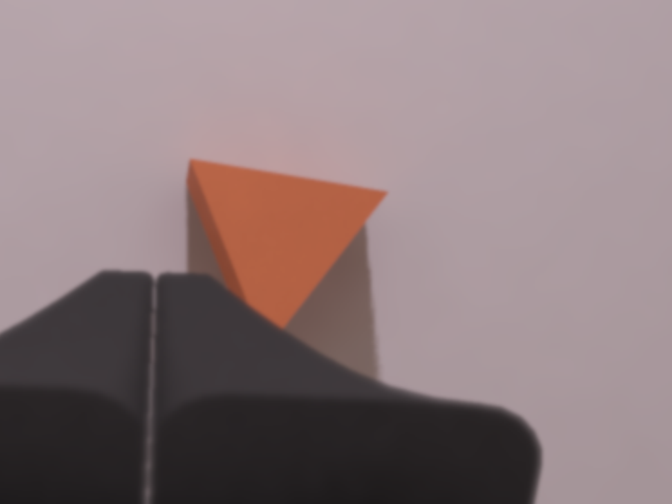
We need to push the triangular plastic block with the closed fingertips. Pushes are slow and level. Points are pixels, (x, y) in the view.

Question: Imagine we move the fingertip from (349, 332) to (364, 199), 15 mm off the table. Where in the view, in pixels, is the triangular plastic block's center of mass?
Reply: (274, 240)

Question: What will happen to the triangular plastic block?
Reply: It slides, and turns counterclockwise by about 15° (seen from above).
